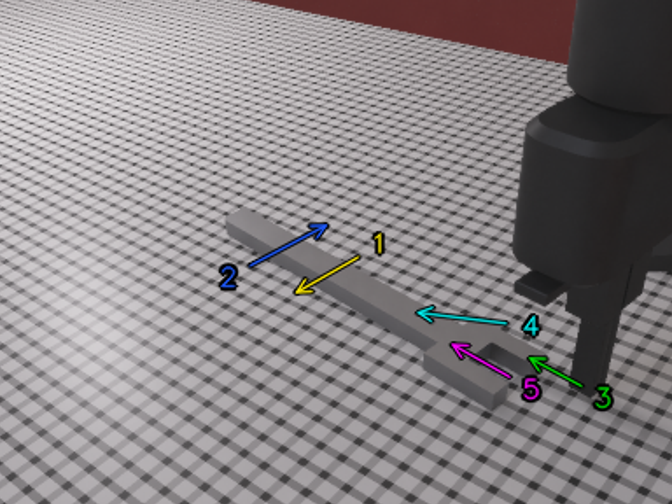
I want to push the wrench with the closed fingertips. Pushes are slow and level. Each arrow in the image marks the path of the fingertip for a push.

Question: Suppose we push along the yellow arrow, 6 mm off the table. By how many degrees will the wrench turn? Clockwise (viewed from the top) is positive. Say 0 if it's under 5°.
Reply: -21
